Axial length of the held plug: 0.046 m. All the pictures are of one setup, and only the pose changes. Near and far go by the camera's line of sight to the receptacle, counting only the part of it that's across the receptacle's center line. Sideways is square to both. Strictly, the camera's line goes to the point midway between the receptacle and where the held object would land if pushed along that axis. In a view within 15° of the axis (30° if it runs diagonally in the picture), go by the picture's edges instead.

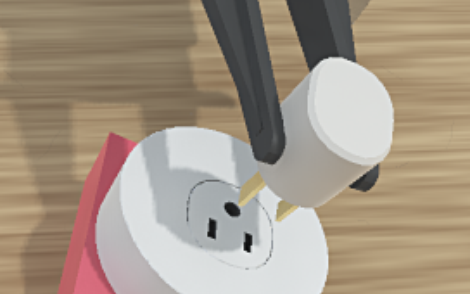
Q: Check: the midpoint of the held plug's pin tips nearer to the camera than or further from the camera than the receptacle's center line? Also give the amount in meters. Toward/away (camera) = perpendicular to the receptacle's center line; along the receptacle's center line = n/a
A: further, 0.002 m
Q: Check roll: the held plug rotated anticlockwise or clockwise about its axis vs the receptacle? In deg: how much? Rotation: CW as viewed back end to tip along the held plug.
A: 0°
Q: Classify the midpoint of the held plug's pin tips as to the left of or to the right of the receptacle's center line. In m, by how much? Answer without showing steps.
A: right, 0.001 m
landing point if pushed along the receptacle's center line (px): (236, 221)
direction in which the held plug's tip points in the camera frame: [-0.43, 0.28, 0.86]

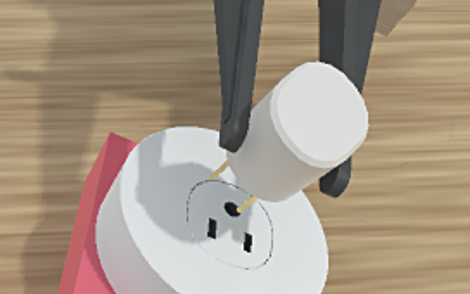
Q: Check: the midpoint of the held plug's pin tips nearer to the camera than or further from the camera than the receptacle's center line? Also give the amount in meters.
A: further, 0.005 m
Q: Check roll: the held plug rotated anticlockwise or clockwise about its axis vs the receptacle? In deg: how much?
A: clockwise, 32°
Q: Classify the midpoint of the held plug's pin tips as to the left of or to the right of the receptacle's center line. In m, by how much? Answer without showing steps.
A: left, 0.006 m
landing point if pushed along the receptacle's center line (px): (222, 203)
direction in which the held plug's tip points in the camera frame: [-0.41, 0.18, 0.89]

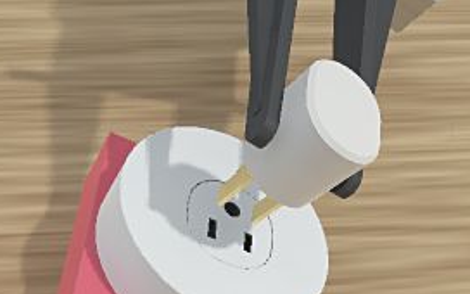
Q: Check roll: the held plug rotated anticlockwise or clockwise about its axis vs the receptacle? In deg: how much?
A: 0°
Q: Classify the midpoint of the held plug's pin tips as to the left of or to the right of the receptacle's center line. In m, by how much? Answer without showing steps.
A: left, 0.004 m
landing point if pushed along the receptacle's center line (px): (218, 217)
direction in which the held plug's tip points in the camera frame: [-0.56, 0.31, 0.76]

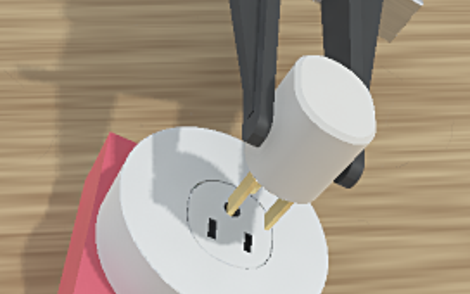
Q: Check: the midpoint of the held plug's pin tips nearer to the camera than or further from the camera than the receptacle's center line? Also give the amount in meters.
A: 0.000 m
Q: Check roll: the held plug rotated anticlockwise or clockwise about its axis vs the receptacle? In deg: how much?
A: 0°
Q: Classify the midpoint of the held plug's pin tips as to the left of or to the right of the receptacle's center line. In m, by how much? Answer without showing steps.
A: 0.000 m
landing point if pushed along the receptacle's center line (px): (231, 223)
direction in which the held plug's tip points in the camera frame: [-0.46, 0.46, 0.76]

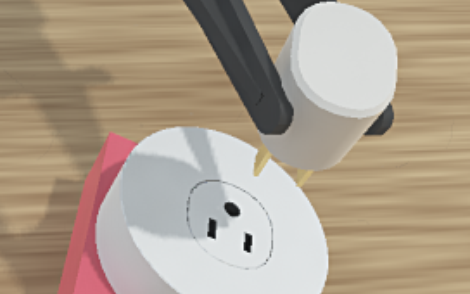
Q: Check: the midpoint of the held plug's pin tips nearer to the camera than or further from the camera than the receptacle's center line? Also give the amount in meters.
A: further, 0.001 m
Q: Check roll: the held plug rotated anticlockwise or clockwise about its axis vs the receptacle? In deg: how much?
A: anticlockwise, 2°
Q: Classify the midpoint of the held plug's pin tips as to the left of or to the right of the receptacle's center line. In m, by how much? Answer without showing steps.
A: left, 0.002 m
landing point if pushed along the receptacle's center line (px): (228, 218)
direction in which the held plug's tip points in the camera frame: [-0.23, 0.26, 0.94]

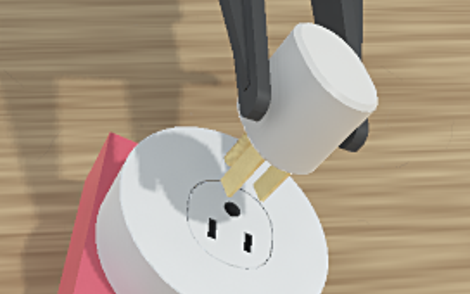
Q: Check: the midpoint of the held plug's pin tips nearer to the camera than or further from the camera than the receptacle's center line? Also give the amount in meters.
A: 0.000 m
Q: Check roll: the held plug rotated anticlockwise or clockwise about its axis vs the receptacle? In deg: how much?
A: anticlockwise, 24°
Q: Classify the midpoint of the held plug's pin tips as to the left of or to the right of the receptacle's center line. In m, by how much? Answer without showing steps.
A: left, 0.008 m
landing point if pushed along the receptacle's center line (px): (212, 207)
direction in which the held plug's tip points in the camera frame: [-0.55, 0.49, 0.68]

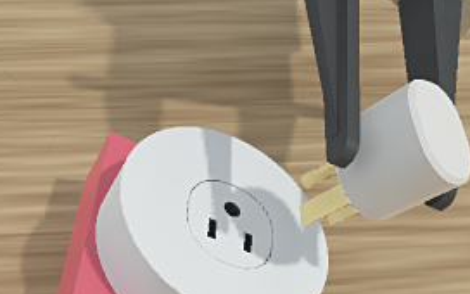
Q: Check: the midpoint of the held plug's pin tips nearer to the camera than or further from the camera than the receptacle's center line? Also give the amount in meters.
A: further, 0.010 m
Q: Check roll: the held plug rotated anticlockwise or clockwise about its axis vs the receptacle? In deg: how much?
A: anticlockwise, 30°
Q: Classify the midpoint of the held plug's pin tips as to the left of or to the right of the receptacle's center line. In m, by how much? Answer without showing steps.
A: right, 0.014 m
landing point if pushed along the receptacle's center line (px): (276, 236)
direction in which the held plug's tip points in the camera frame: [-0.64, 0.27, 0.72]

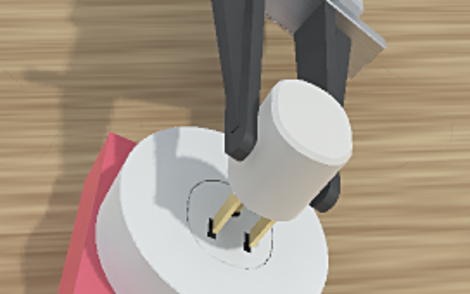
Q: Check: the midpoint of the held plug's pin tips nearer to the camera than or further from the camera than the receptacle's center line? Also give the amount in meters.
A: 0.000 m
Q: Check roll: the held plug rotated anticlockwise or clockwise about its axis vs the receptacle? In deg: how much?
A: 0°
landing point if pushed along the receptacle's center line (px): (231, 223)
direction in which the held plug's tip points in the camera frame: [-0.44, 0.48, 0.76]
